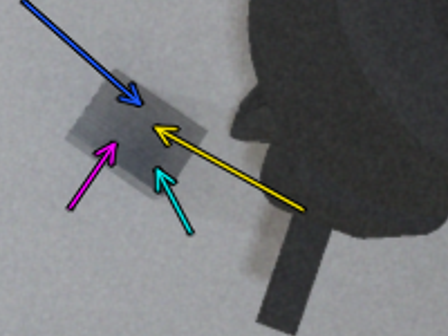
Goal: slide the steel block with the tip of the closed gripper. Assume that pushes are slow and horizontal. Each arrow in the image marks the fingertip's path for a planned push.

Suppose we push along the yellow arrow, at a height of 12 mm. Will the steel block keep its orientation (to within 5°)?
No.
